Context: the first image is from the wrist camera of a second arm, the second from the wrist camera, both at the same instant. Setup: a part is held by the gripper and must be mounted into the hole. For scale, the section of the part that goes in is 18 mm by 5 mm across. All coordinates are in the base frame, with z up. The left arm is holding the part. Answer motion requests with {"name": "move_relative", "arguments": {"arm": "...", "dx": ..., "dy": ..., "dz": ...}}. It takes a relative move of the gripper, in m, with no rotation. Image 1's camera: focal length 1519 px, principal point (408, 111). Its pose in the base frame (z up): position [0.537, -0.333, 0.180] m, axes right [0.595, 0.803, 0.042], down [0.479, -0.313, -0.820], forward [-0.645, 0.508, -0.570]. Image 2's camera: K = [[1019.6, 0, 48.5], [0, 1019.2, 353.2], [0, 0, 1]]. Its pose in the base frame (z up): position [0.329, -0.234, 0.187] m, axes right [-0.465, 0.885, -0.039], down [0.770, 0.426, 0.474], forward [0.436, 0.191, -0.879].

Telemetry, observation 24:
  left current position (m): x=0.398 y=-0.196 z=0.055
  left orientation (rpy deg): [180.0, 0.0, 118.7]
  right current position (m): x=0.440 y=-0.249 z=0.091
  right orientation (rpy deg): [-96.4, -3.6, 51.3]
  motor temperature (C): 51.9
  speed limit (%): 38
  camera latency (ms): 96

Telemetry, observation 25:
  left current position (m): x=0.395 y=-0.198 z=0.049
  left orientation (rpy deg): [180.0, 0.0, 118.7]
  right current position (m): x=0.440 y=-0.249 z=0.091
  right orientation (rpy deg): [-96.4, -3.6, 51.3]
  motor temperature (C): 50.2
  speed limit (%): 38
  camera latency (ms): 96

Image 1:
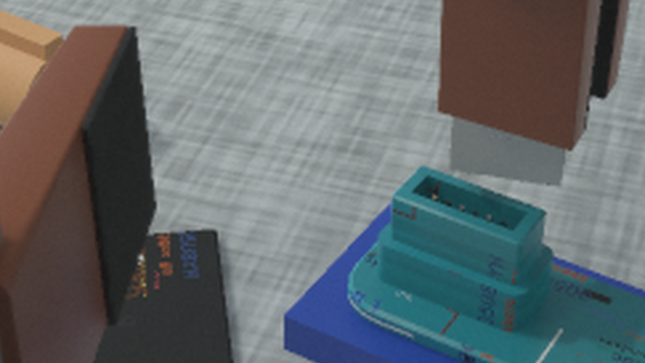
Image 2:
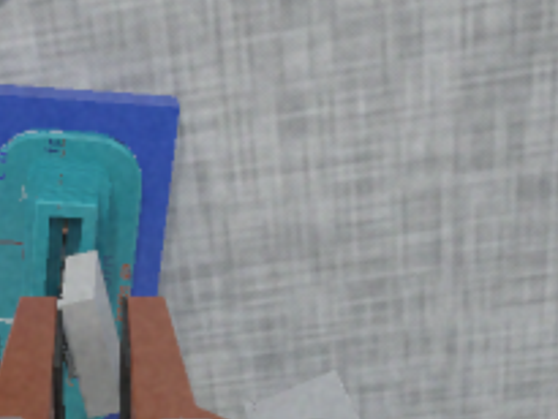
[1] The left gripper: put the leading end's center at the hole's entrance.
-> {"name": "move_relative", "arguments": {"arm": "left", "dx": -0.001, "dy": -0.007, "dz": -0.004}}
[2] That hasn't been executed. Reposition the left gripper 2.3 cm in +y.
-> {"name": "move_relative", "arguments": {"arm": "left", "dx": 0.000, "dy": 0.023, "dz": 0.000}}
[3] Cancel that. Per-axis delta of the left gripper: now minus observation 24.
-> x=-0.003 y=-0.002 z=-0.006
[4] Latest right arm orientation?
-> [-96.4, -3.6, 51.3]
